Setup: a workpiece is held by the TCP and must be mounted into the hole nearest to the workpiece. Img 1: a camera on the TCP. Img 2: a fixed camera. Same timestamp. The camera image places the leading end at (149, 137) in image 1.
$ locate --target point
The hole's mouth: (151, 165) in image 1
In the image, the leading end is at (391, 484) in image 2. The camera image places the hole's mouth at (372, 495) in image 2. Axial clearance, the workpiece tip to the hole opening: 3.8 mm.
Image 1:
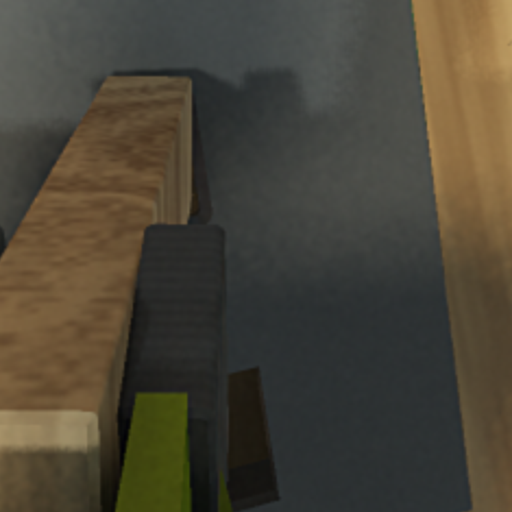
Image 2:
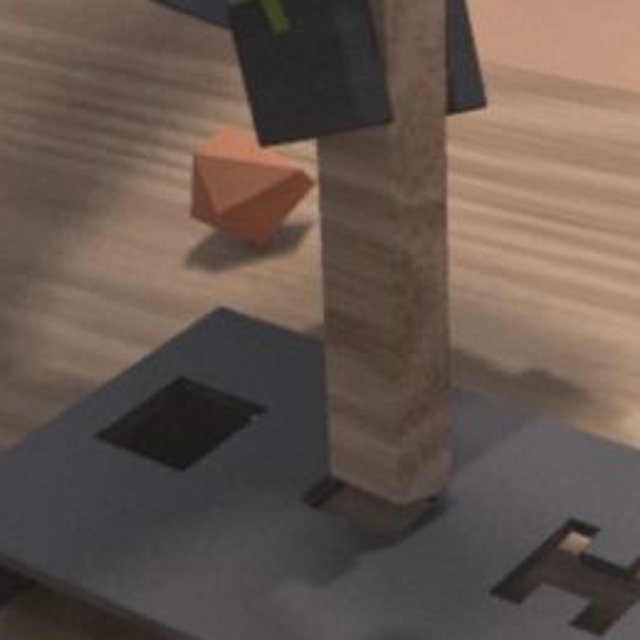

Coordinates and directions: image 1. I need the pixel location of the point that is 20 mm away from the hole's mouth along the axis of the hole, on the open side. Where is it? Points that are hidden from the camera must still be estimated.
(179, 201)
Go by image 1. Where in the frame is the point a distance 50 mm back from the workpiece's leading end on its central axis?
(94, 295)
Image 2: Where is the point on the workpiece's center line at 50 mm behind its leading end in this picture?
(381, 167)
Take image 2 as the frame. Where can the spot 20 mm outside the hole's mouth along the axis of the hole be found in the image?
(349, 390)
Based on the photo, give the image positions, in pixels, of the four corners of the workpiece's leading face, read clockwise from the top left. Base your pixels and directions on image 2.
(334, 477), (383, 462), (447, 490), (399, 506)
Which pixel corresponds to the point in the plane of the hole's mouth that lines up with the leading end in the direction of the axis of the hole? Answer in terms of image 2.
(395, 503)
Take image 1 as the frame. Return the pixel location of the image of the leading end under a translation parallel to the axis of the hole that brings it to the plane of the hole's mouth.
(145, 132)
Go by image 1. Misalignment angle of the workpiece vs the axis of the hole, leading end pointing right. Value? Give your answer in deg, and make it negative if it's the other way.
15
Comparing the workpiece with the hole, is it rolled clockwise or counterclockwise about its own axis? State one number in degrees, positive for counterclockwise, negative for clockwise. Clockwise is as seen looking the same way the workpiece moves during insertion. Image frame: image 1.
-8
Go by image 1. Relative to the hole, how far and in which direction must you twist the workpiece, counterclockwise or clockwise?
Twist it 8° counterclockwise.
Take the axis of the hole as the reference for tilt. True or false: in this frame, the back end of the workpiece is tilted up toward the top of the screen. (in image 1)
False
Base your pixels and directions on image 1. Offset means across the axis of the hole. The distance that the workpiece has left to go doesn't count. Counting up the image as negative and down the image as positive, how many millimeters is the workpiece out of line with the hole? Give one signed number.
-5 mm
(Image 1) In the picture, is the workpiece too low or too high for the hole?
It's too high in the picture.
